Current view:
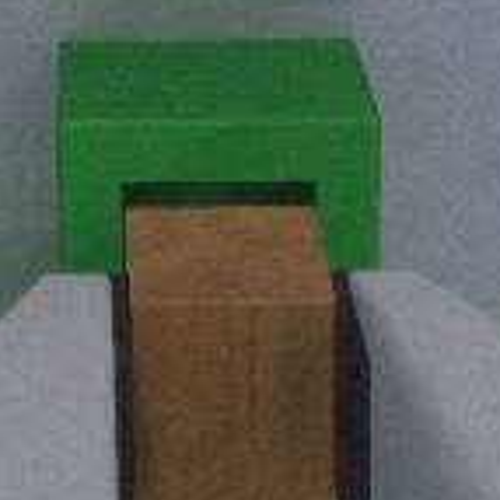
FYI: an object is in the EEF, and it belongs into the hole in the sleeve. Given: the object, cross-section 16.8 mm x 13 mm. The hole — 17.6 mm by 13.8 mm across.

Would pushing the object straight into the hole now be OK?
Yes. It's lined up and straight, so push it straight in.
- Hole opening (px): (218, 299)
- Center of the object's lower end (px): (219, 320)
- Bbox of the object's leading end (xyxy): [126, 205, 312, 432]
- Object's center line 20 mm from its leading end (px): (232, 425)
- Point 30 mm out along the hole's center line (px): (239, 460)
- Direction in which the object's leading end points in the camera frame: [-0.01, -0.27, 0.96]
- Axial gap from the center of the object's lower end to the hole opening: 3.4 mm
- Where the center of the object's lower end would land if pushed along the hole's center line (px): (217, 304)
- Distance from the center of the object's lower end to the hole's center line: 0.4 mm
